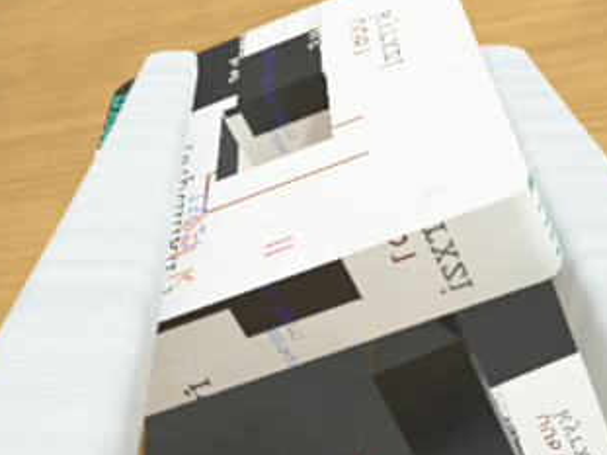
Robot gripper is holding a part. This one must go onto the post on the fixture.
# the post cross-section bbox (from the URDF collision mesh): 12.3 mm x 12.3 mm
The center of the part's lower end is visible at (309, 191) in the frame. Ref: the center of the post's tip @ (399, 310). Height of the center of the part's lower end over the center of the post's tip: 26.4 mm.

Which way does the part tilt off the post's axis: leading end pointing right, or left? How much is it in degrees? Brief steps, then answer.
Leading end at (309, 191)
10 mm back along its center line: (274, 124)
If it were straight, that would be at (275, 124)
The difference has a component of 1.2 px left
At about 9.03 px/mm, that's 1.2 / 9.03 = 0.1 mm
Its top leans asin(0.1 / 10) = 1° that way, so its leading end points right
=> Right, 1 deg

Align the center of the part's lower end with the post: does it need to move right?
Yes

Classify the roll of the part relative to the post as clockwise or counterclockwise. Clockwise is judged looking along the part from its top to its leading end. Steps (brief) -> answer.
Across its leading end, its midline runs from (124, 259) to (507, 118)
Matched to the post, that would run from (122, 274) to (501, 106)
So it's rolled about 6° clockwise
=> Clockwise

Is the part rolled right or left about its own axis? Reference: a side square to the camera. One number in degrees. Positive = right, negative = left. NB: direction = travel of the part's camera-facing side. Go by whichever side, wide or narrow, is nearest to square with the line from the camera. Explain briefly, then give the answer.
Across its leading end, its midline runs from (124, 259) to (507, 118)
Square to the camera, that would run from (123, 298) to (487, 89)
So it's rolled about 16° left
=> -16

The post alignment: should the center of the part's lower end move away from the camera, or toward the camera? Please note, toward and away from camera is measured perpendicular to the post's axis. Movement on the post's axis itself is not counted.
Away

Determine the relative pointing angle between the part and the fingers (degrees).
88 deg

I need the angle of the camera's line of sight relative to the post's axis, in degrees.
45 deg

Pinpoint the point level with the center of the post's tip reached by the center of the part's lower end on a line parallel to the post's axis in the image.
(389, 346)
